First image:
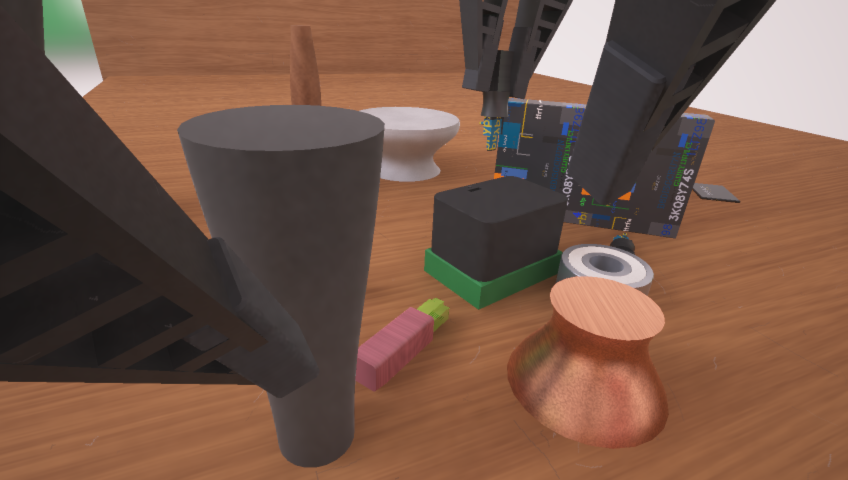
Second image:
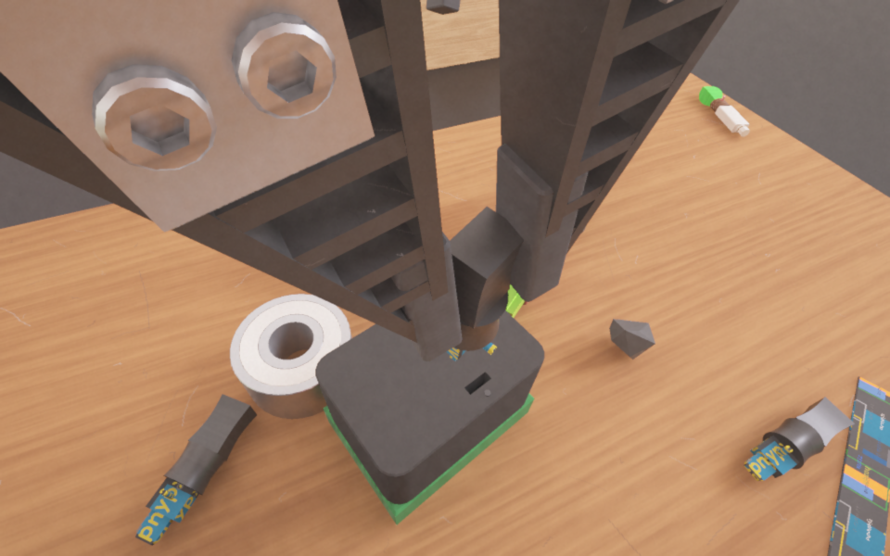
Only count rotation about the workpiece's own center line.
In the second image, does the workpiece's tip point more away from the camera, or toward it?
Away
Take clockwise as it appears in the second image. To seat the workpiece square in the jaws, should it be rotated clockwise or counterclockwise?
Clockwise
